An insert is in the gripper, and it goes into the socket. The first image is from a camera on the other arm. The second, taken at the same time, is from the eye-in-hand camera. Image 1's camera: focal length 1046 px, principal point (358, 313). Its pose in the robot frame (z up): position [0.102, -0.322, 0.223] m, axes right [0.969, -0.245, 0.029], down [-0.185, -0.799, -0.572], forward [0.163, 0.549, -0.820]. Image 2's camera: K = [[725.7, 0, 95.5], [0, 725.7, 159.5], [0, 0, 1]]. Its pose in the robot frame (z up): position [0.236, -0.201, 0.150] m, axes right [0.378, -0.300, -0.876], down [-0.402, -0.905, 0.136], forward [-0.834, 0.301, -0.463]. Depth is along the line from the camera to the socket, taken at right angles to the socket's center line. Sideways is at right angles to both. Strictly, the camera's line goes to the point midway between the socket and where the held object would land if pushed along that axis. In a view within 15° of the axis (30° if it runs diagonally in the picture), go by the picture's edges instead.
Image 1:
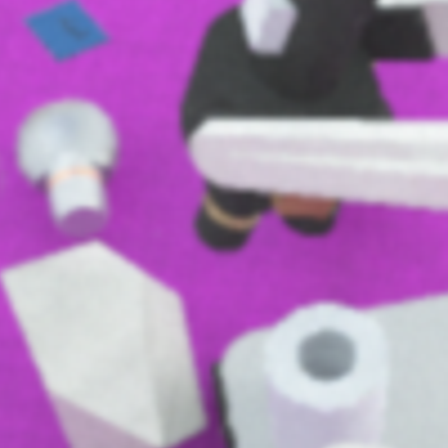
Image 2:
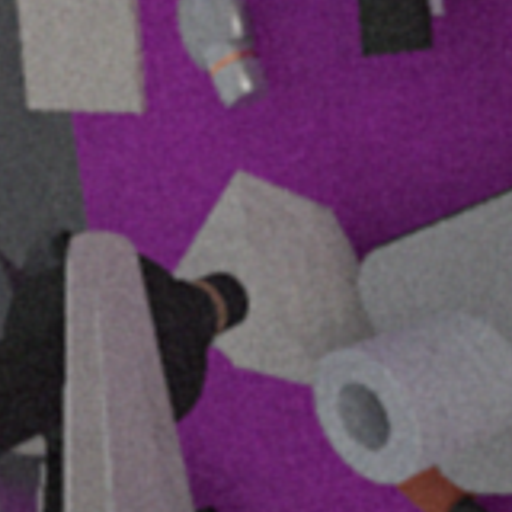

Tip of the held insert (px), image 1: (221, 230)
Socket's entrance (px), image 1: (327, 354)
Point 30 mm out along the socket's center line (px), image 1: (327, 257)
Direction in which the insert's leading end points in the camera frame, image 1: [-0.36, 0.52, 0.78]
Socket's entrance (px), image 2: (361, 416)
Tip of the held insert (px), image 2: (225, 298)
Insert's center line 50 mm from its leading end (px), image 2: (46, 375)
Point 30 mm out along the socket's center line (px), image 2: (228, 472)
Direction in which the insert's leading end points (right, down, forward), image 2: [0.67, -0.09, 0.73]
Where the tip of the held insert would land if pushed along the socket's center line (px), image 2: (257, 289)
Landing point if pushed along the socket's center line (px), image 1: (224, 257)

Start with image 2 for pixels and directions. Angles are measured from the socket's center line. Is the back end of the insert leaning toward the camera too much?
Yes

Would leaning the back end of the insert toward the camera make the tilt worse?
Yes

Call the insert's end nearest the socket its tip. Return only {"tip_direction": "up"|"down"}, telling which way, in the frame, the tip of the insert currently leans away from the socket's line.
{"tip_direction": "up"}

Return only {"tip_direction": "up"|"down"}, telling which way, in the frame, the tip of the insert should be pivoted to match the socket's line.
{"tip_direction": "down"}

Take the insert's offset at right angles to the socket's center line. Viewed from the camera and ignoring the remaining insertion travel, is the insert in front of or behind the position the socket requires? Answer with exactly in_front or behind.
behind
